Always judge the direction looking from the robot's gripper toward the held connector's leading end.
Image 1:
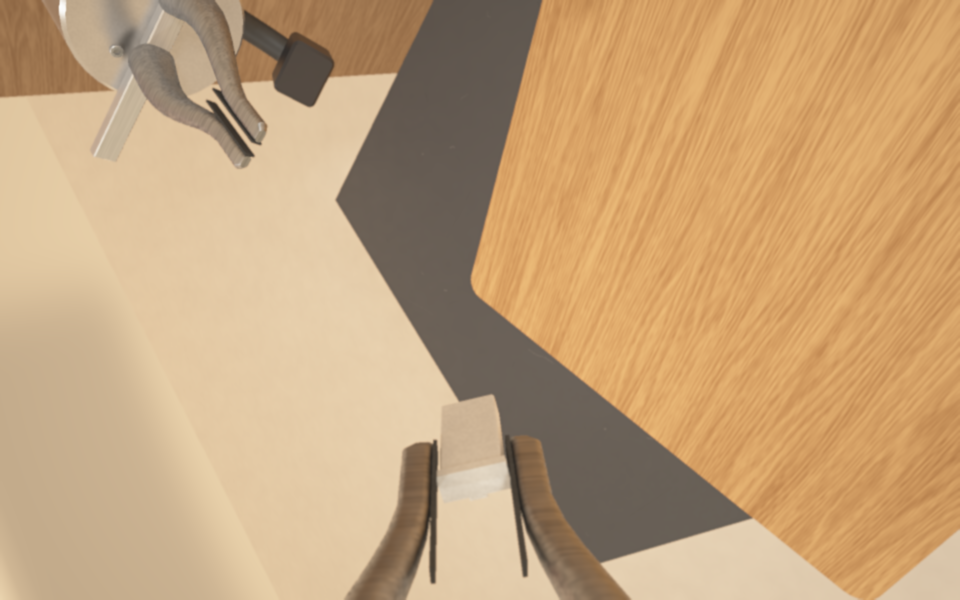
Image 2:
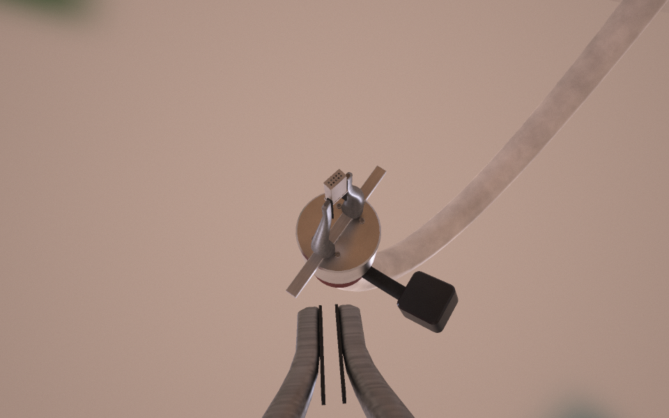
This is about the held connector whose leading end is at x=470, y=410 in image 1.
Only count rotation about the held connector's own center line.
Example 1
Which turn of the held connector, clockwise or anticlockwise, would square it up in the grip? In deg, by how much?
11 deg clockwise
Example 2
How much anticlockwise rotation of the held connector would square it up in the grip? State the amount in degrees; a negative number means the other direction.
-11
